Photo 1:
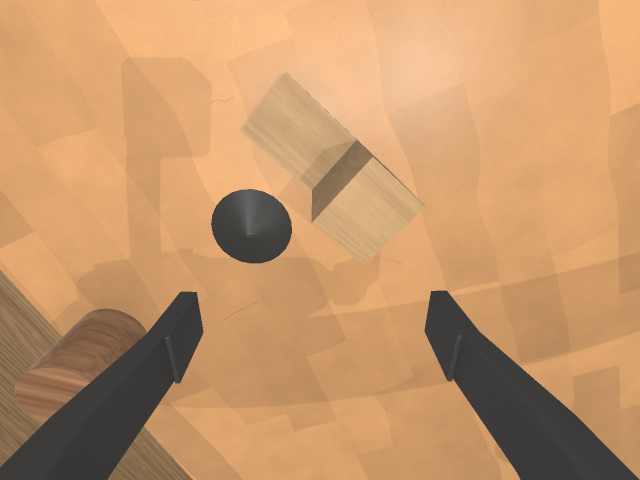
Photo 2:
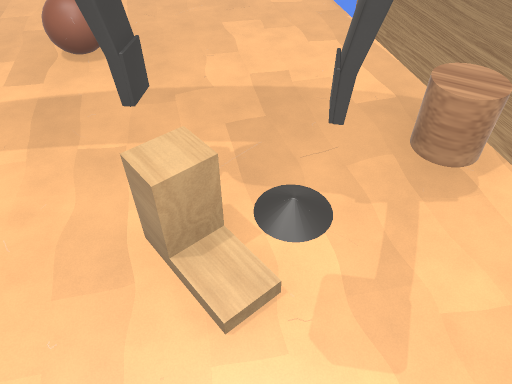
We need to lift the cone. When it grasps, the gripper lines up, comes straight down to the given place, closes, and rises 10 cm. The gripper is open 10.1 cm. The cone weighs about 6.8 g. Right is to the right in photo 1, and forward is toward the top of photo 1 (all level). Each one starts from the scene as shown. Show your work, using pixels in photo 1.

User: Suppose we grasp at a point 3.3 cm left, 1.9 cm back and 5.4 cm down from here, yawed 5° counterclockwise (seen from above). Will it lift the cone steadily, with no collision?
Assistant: Open fingertips: [179, 291] and [342, 278]
Their height above the table: 0.7 cm
Way in: clear.
Between the pads: nothing. They close 1.3 cm to the side of it.
Answer: No.

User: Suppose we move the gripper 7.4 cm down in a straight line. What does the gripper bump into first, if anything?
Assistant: Path of the gripper's tip: [314, 311] to [314, 243]
Height above the table: 6.0 cm to -1.4 cm
After 5.7 cm, a finger hits the cone at [227, 239].
Answer: The cone

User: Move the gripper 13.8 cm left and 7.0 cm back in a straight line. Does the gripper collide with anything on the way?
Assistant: Path of the gripper's tip: [314, 311] to [52, 424]
Height above the table: 6.0 cm to 6.0 cm
Nothing is in the way.
Answer: No.

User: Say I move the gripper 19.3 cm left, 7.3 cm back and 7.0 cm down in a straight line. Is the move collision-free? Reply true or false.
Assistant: Path of the gripper's tip: [314, 311] to [47, 340]
Height above the table: 6.0 cm to -0.9 cm
After 8.8 cm, a finger hits the cylinder at [48, 368].
Answer: false
